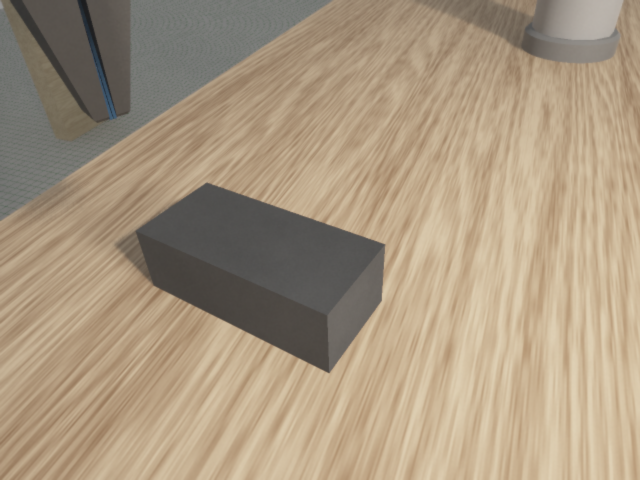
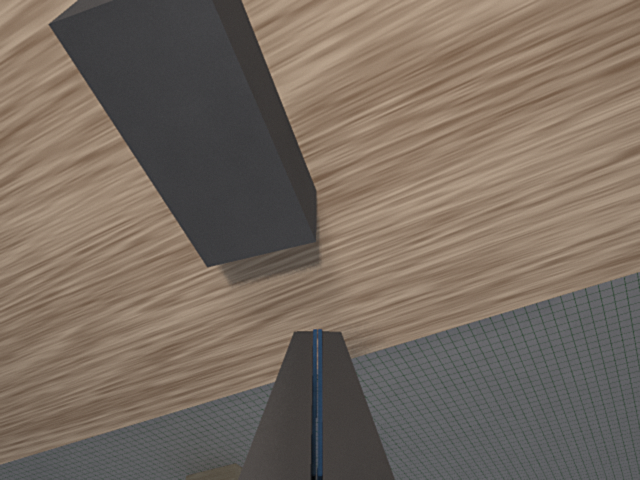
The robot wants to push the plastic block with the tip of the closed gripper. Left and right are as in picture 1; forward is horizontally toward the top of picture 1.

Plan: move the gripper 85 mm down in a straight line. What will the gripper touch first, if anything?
The plastic block
